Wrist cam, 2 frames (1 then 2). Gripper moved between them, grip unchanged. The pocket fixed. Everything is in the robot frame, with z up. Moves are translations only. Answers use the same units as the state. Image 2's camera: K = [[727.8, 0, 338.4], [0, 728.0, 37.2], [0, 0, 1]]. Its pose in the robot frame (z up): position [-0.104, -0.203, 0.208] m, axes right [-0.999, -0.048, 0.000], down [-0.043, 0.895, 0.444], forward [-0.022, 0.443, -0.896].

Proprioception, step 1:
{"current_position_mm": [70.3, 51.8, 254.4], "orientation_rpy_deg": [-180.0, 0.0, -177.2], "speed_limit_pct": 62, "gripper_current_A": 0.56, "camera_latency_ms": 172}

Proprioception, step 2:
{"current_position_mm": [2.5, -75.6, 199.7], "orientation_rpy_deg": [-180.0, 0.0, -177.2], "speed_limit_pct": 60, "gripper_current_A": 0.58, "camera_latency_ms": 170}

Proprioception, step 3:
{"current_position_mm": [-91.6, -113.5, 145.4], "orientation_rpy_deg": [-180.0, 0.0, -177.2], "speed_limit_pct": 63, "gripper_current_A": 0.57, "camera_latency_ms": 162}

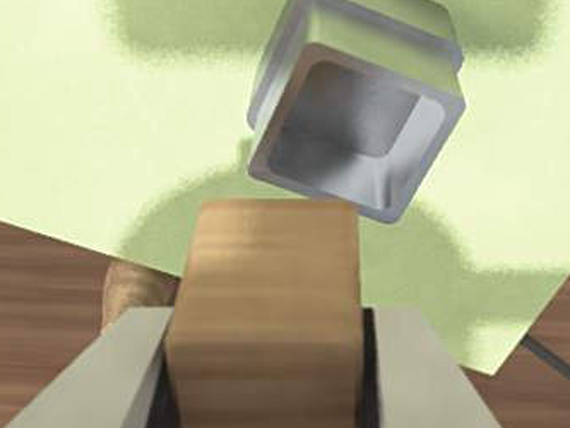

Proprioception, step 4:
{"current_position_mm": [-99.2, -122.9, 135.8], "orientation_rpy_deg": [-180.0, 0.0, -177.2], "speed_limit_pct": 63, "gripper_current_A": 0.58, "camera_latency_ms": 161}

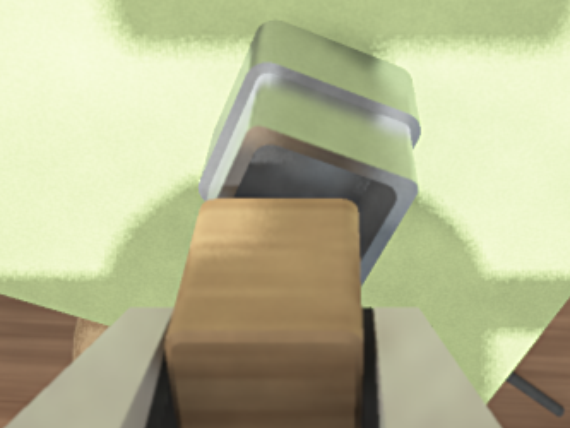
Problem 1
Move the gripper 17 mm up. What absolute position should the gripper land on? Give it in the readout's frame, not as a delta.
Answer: [-99.2, -122.9, 152.8]
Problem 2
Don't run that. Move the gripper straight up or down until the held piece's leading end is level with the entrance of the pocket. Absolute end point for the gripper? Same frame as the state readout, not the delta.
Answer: [-99.2, -122.9, 129.6]
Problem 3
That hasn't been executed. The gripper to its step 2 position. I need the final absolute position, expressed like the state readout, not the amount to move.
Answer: [2.5, -75.6, 199.7]
